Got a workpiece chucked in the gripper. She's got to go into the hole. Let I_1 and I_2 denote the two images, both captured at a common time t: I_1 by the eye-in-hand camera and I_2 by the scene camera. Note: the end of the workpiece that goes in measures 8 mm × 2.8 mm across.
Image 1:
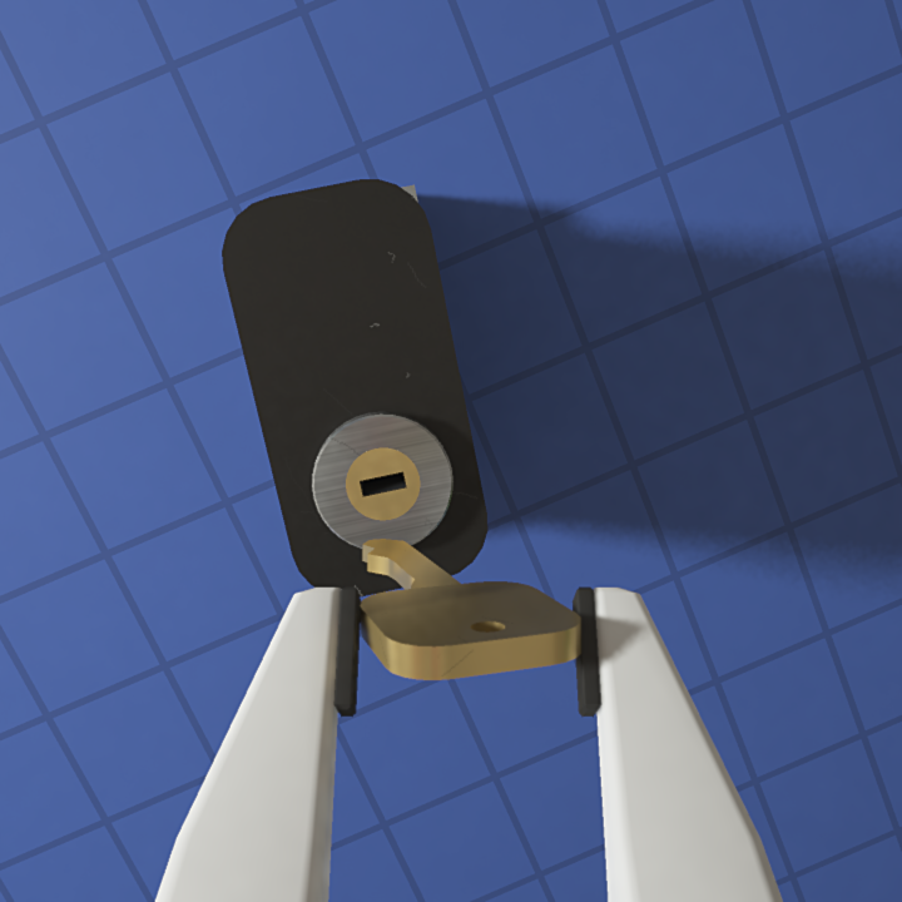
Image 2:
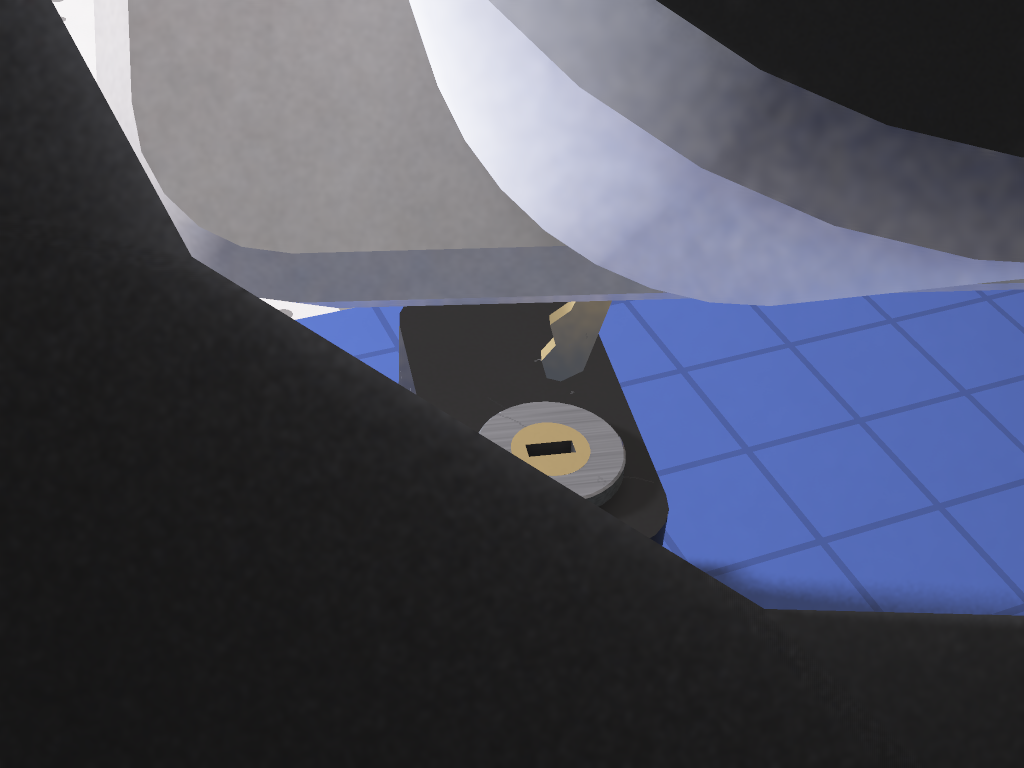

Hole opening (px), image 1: (383, 484)
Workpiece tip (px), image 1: (376, 547)
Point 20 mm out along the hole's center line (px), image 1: (383, 510)
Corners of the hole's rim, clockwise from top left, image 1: (359, 480), (403, 471), (406, 487), (362, 497)
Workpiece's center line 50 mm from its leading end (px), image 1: (479, 635)
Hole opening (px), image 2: (550, 448)
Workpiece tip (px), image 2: (553, 374)
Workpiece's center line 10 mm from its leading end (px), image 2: (573, 325)
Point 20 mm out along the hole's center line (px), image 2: (559, 359)
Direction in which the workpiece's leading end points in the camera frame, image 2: [-0.30, 0.78, 0.55]
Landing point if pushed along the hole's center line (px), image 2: (543, 471)
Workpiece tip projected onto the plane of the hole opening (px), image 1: (376, 515)
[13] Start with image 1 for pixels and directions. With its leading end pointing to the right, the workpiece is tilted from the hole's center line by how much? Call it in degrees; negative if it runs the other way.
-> -14.1
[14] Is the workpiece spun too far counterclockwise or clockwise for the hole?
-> Clockwise
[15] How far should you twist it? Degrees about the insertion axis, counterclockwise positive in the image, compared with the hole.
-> +11.1
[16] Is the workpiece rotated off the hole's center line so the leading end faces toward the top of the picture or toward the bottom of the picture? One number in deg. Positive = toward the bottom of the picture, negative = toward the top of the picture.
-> +3.6
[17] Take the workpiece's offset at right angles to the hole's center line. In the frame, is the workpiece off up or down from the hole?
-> down
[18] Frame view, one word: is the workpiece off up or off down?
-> down
